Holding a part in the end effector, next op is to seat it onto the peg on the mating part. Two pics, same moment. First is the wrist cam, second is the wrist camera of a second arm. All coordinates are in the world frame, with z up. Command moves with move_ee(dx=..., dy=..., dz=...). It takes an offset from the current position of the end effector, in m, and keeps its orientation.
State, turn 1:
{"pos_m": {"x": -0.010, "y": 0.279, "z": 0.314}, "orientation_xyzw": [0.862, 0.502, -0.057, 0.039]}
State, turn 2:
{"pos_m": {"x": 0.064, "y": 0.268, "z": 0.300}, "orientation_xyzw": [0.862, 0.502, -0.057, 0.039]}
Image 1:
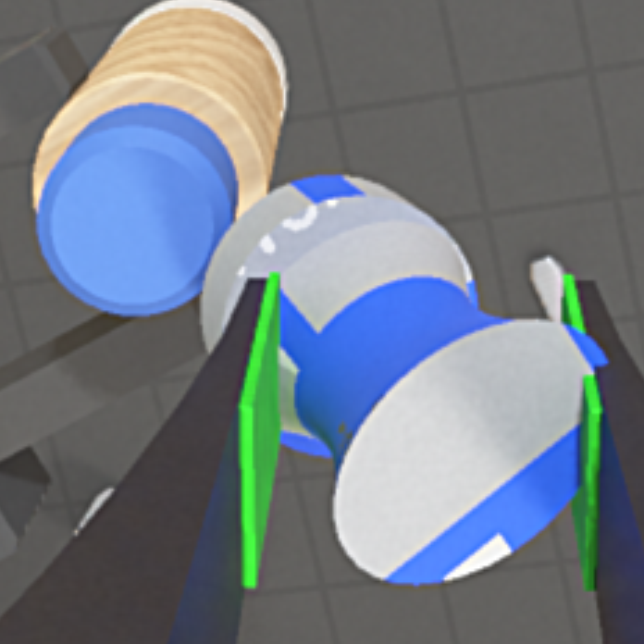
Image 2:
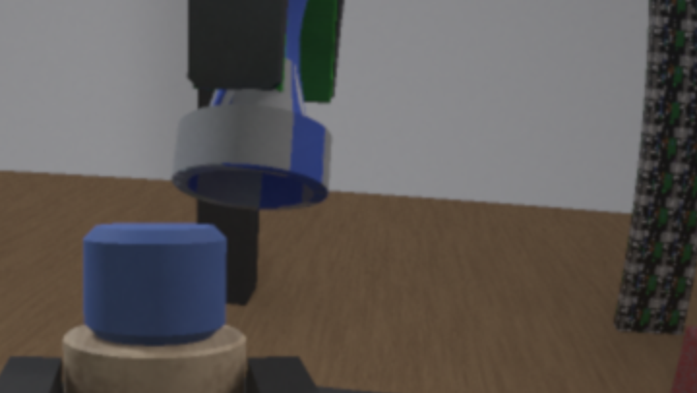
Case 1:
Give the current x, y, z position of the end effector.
{"x": 0.064, "y": 0.268, "z": 0.300}
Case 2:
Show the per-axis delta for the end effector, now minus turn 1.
{"x": 0.074, "y": -0.011, "z": -0.014}
